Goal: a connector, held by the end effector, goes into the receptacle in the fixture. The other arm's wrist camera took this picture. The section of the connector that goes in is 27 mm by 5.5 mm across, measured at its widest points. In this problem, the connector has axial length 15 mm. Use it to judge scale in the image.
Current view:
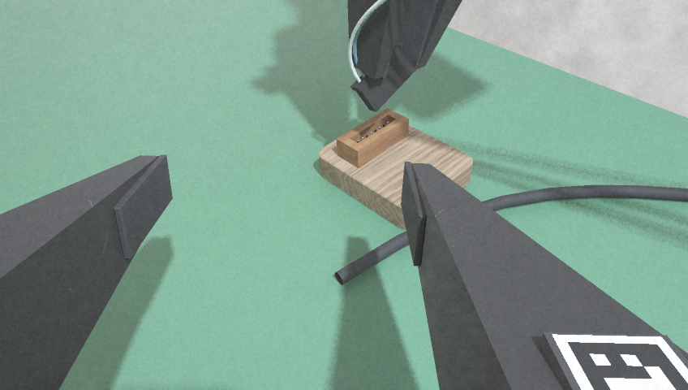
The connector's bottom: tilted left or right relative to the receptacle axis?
right
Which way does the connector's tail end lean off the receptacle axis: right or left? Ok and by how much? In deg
left, 31°
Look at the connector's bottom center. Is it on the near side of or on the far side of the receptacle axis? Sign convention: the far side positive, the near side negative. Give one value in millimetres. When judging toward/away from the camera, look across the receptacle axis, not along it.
-4
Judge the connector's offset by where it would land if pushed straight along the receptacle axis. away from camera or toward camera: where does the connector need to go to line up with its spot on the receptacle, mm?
away from camera, 4 mm
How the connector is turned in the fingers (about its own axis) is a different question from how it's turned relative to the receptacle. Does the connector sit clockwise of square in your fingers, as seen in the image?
Yes
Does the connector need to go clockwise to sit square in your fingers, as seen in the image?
No
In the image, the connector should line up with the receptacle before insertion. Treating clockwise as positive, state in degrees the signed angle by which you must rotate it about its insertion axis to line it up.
-7°
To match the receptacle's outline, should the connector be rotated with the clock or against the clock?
against
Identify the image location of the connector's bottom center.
[393, 90]
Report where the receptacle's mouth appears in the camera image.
[373, 128]
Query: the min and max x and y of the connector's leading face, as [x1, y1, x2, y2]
[369, 69, 416, 112]
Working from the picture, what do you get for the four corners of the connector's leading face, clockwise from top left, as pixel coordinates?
[409, 69], [416, 70], [376, 112], [369, 110]
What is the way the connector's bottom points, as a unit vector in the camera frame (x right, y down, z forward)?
[0.55, 0.63, 0.55]
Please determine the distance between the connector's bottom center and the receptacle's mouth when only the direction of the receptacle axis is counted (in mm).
24 mm
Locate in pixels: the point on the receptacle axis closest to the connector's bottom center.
[372, 85]
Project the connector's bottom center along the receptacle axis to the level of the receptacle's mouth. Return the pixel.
[392, 133]
